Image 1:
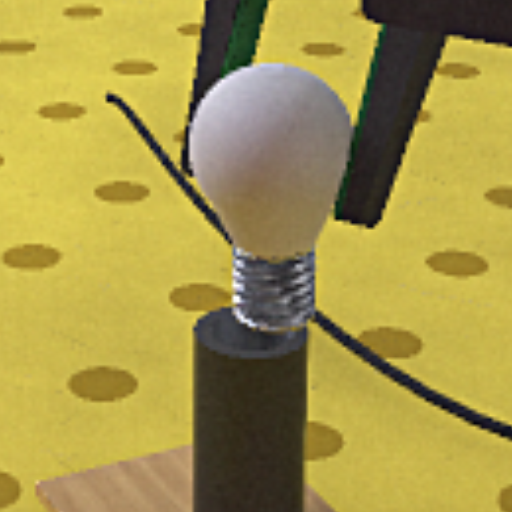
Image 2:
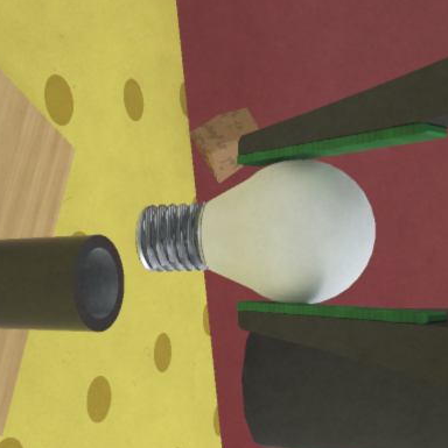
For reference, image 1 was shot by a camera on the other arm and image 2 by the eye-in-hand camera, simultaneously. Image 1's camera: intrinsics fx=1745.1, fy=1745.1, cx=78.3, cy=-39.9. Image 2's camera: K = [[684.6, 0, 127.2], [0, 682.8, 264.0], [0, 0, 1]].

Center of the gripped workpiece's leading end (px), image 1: (275, 313)
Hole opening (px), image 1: (251, 330)
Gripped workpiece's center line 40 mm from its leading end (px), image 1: (271, 91)
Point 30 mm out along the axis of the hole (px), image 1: (253, 170)
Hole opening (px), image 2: (100, 283)
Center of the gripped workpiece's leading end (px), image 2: (148, 238)
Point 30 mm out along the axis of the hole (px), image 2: (240, 282)
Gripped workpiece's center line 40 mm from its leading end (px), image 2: (351, 230)
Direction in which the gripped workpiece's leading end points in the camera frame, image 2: [-0.90, 0.02, 0.44]
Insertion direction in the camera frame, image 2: [-0.87, 0.02, 0.49]
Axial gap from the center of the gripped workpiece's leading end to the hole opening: 8 mm
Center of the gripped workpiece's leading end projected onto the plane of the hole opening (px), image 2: (113, 240)
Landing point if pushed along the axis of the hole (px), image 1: (274, 358)
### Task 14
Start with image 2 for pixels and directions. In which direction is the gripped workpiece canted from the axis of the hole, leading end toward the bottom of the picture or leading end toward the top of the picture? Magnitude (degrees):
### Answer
0 degrees
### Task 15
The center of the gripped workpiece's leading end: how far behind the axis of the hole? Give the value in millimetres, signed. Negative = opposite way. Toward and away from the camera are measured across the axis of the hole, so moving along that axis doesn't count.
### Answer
6
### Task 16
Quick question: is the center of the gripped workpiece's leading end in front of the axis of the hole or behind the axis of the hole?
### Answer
Behind
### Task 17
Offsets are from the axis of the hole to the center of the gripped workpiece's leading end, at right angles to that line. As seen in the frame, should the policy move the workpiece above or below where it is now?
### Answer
Below
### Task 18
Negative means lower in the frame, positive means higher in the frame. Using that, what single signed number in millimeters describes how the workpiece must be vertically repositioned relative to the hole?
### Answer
-9 mm
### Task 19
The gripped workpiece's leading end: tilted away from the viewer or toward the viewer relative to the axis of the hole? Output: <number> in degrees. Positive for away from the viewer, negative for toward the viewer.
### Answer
-3
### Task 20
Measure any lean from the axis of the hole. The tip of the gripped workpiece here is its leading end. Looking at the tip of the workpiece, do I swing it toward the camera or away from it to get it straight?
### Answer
Away
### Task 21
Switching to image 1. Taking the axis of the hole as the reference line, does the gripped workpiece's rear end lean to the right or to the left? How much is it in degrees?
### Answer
Left, 2 degrees
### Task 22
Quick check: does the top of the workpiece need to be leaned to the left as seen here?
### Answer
No.
